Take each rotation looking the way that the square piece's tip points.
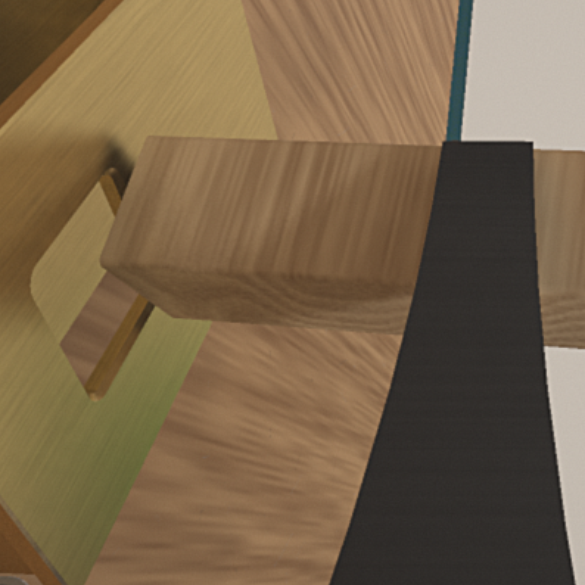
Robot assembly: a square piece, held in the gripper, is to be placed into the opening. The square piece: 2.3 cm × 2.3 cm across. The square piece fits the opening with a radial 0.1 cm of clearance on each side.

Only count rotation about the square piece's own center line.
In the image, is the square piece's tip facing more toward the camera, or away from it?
Away
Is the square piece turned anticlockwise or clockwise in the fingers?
Anticlockwise
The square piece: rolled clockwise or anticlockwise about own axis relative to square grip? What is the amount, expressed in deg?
Anticlockwise, 24 deg
